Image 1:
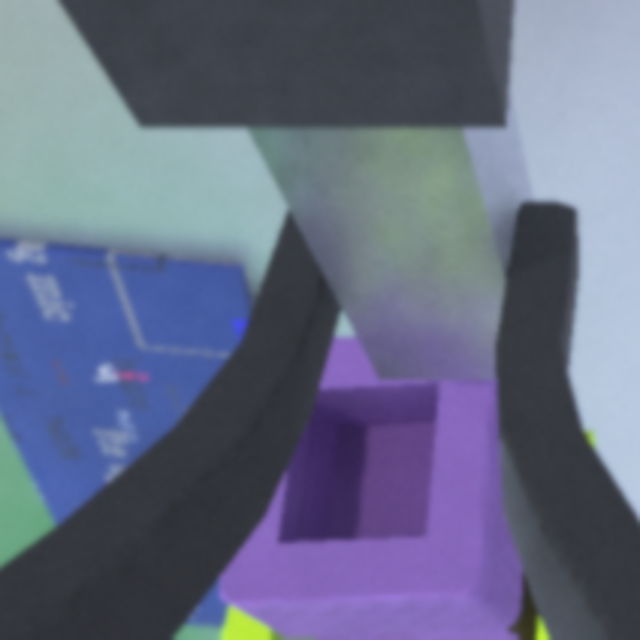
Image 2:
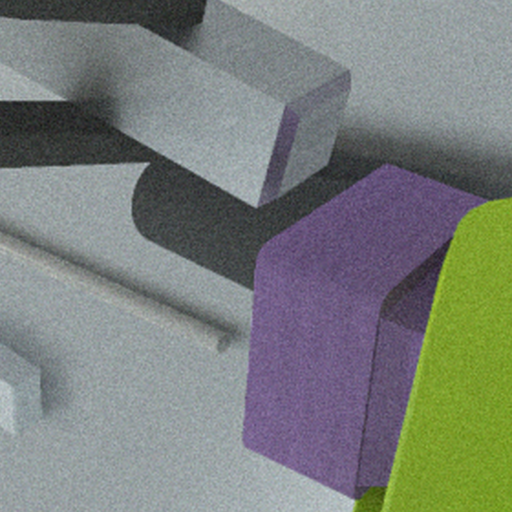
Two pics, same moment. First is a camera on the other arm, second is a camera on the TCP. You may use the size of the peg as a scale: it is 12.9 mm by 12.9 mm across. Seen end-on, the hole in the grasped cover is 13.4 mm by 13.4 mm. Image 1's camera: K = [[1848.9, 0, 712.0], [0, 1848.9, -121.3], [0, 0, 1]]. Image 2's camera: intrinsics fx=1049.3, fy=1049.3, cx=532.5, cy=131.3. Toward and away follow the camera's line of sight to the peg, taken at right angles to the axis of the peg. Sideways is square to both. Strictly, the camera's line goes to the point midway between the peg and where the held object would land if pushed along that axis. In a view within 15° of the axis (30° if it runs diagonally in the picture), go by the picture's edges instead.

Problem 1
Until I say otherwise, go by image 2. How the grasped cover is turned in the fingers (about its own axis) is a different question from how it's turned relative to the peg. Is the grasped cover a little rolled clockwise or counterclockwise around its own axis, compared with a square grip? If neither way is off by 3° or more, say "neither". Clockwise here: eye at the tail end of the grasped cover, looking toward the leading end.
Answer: neither
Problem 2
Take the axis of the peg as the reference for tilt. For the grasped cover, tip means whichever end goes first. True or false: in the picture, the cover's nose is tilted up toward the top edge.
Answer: False
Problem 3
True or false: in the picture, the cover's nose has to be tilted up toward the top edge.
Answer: True
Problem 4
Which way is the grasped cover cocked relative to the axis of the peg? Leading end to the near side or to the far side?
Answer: Far side
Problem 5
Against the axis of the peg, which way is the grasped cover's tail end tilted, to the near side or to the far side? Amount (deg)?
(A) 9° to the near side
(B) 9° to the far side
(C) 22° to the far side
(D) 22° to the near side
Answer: A
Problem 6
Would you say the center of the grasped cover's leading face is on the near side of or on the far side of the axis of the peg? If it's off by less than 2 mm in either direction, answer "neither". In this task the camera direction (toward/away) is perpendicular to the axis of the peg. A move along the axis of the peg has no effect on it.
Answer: Near side
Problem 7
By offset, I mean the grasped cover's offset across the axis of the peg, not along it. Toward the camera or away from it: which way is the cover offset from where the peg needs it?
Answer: Toward
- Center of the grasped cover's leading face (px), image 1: x=360, y=461
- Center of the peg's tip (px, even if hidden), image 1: x=463, y=310
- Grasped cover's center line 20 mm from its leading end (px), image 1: x=431, y=523
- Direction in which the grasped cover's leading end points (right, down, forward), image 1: [-0.19, -0.55, -0.81]
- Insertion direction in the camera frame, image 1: [0.00, -0.52, -0.85]
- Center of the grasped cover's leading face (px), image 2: x=318, y=298
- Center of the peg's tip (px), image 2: x=314, y=142
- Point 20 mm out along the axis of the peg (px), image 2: x=475, y=230
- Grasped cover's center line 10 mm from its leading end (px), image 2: x=404, y=334
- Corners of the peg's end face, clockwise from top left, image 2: x=300, y=117, x=351, y=88, x=327, y=164, x=276, y=198
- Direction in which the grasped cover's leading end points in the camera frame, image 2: [-0.90, -0.31, 0.30]
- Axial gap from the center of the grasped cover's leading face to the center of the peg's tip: 10 mm
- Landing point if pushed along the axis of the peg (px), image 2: x=238, y=252
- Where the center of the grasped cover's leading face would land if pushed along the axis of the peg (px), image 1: x=340, y=431
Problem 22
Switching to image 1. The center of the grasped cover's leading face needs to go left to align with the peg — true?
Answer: No
